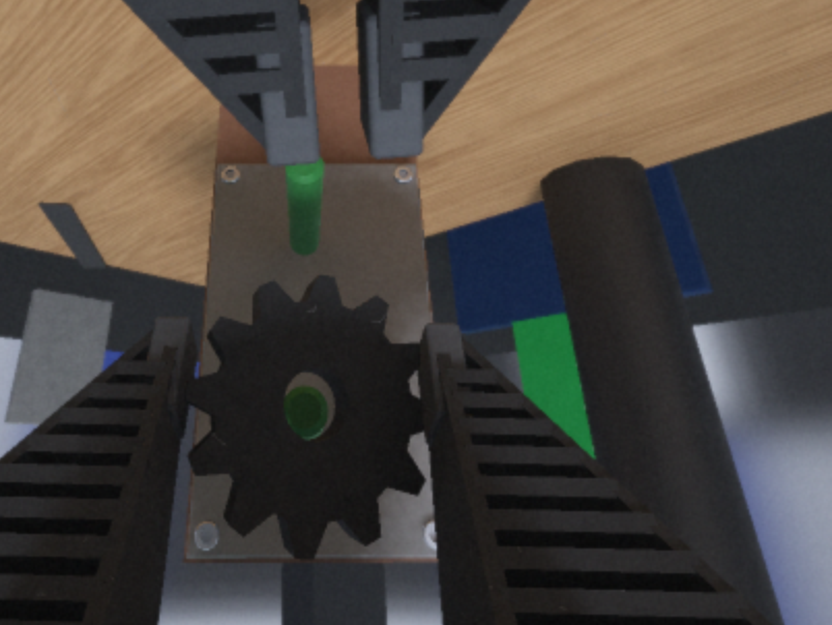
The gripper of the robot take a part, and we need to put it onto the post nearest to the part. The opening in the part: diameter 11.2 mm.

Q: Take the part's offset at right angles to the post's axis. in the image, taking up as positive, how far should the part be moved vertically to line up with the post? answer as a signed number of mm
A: +1 mm
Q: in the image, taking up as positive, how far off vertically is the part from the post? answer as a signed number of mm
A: -1 mm
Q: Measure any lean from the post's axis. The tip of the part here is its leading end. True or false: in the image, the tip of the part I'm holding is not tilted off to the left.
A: False
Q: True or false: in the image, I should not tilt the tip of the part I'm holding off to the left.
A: True
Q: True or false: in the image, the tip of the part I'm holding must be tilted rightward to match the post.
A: True
